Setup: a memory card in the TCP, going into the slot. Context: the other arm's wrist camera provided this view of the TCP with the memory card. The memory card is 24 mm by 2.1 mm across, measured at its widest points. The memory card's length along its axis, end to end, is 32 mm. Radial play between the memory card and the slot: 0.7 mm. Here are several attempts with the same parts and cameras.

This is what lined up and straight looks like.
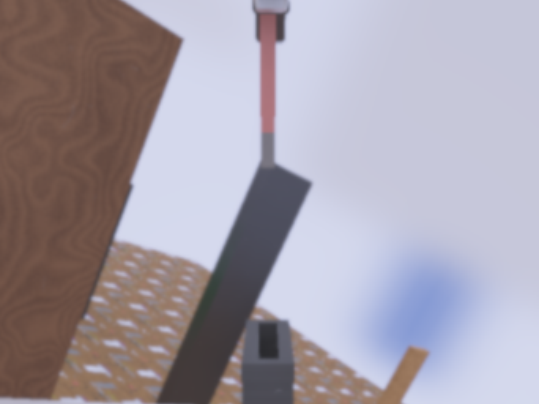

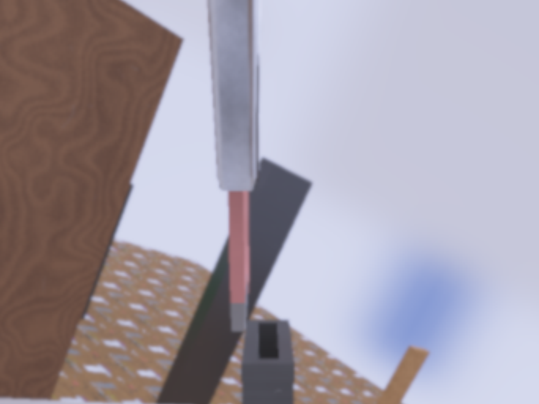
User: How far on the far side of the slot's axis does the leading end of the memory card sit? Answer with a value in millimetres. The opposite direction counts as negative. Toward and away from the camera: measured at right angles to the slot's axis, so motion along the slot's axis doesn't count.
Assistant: -3.3
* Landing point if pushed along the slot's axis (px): (241, 344)

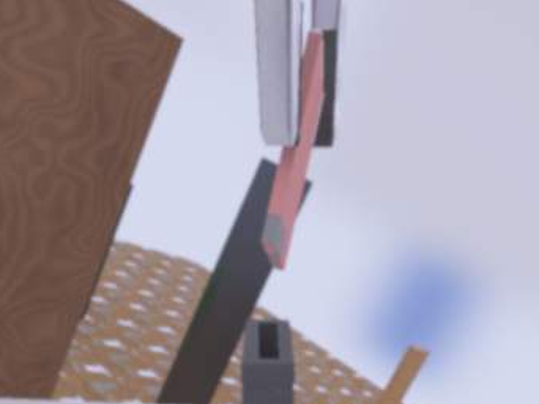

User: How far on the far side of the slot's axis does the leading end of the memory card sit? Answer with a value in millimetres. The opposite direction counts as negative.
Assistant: 1.7
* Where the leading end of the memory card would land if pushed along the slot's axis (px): (273, 336)

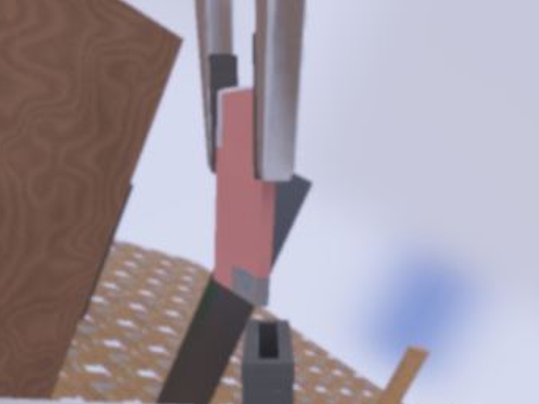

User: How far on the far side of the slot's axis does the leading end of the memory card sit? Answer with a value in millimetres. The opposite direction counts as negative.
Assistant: 2.5
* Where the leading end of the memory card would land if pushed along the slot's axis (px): (239, 335)

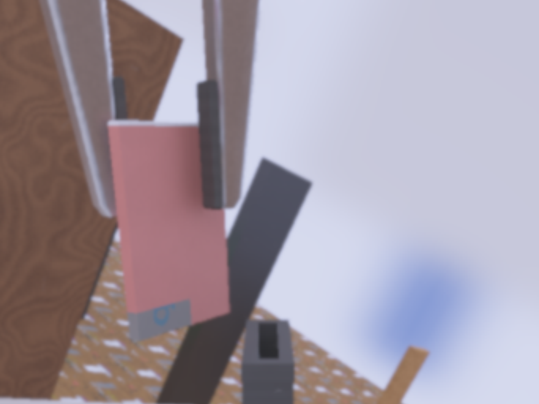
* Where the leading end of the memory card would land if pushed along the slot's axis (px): (183, 340)

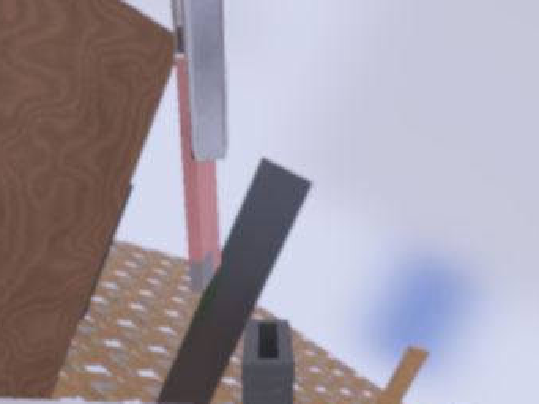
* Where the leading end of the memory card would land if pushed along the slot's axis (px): (209, 339)
